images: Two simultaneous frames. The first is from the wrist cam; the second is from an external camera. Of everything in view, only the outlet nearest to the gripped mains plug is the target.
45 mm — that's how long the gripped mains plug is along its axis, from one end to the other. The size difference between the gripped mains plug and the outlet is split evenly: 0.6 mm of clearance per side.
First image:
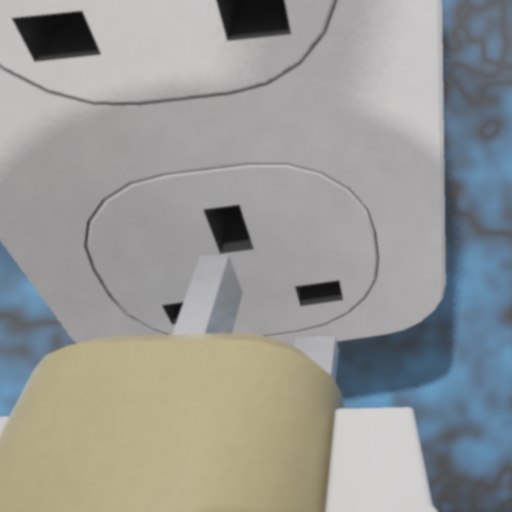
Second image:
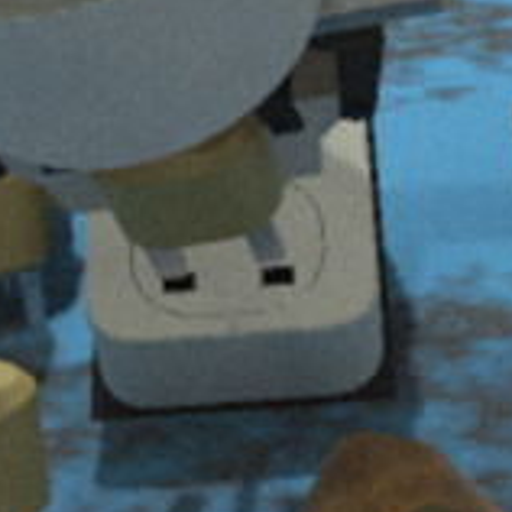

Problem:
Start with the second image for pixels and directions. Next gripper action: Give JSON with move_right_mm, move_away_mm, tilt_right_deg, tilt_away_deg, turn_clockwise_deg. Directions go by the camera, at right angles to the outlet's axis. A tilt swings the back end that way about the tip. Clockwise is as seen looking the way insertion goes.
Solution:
{"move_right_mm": 0.7, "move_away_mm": 0.9, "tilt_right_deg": 9, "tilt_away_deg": 0, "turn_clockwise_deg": 0}
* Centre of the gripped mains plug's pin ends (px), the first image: [236, 305]
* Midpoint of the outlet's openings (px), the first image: [241, 264]
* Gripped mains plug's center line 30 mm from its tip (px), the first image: [181, 508]
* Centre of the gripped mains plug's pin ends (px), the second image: [221, 228]
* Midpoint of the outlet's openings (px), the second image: [227, 244]
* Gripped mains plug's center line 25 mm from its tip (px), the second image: [192, 161]
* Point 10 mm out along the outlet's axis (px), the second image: [222, 218]
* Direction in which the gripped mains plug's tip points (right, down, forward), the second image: [0.19, 0.55, 0.81]
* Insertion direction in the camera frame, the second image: [0.04, 0.58, 0.81]
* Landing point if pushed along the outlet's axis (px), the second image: [224, 248]
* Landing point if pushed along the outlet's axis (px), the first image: [239, 268]
